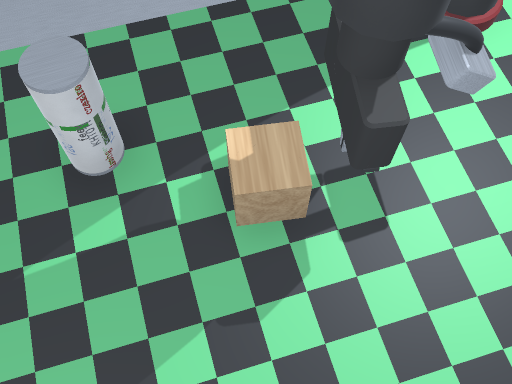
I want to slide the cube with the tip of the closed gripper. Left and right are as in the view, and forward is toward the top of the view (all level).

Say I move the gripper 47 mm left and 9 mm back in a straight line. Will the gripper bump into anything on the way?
Yes
